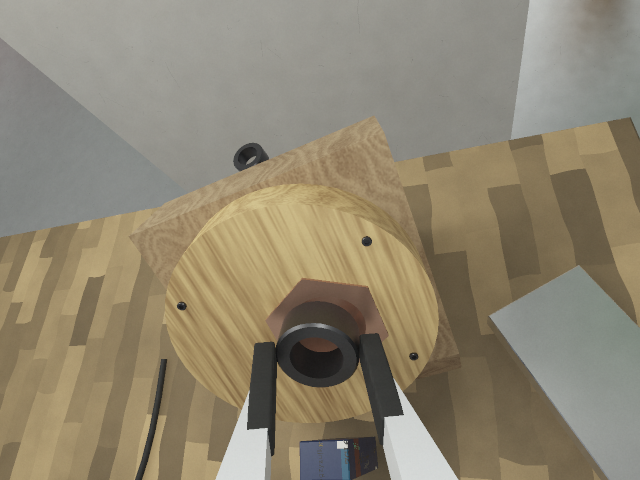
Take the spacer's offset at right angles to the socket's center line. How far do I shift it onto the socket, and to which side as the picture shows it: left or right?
3 mm to the right
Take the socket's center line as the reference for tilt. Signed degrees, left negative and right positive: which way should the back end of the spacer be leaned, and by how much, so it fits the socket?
+4°
